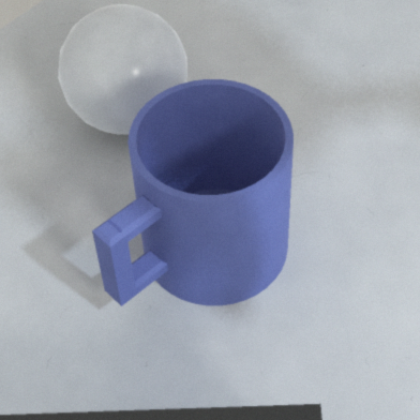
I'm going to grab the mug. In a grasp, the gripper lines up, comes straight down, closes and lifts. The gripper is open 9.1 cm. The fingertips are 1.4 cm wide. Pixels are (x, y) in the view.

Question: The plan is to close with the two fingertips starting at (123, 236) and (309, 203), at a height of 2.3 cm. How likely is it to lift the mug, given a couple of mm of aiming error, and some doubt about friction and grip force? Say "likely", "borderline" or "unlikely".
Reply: likely
